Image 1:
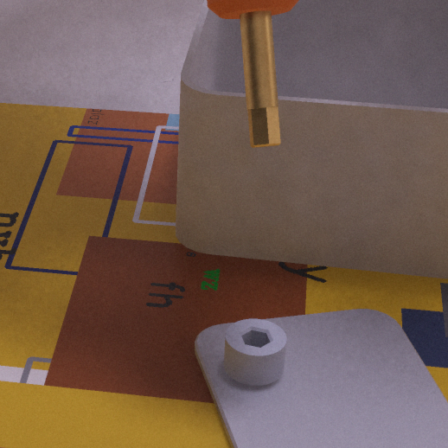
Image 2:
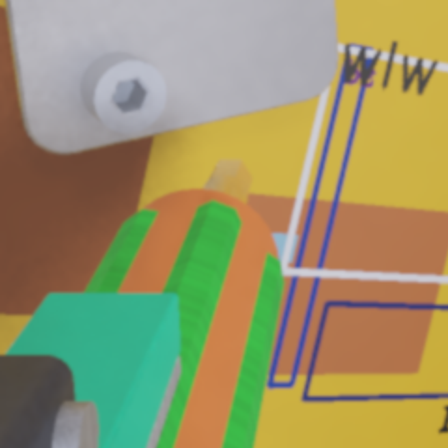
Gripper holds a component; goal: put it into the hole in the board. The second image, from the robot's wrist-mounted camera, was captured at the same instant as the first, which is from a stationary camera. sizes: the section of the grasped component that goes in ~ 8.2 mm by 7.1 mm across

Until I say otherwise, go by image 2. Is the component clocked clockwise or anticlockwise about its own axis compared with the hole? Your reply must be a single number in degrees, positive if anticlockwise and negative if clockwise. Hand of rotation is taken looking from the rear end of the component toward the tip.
-3
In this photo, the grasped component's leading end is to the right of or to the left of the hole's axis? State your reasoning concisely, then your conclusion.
Tip at [231, 177], hole at [131, 97]
Gap along the axis ≈ 61.5 mm
Pushed straight in, it lands at [121, 102]
Its miss has a component of 10.4 px to the left
Scale that way ≈ 4.18 px/mm
Offset = 10.4 / 4.18 = 2.5 mm
Final answer: Left
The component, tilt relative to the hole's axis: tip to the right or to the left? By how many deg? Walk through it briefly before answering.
Tip at [231, 177]
50 mm back along its center line: [187, 298]
If it were straight, that would be at [370, 271]
The difference has a component of 165.1 px to the left
At about 6.27 px/mm, that's 165.1 / 6.27 = 26.3 mm
Its rear end leans asin(26.3 / 50) = 32° that way, so its tip points to the right
Final answer: Right, 32°
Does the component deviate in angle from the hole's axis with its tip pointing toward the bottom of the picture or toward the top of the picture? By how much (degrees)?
Up, 1°
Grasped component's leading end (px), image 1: [265, 146]
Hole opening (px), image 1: [255, 336]
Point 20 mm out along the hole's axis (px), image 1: [260, 280]
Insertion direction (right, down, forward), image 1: [0.03, 0.83, 0.56]
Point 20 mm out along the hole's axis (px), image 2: [162, 117]
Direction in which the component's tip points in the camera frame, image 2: [0.00, -0.26, 0.97]
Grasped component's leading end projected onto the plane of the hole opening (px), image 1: [251, 331]
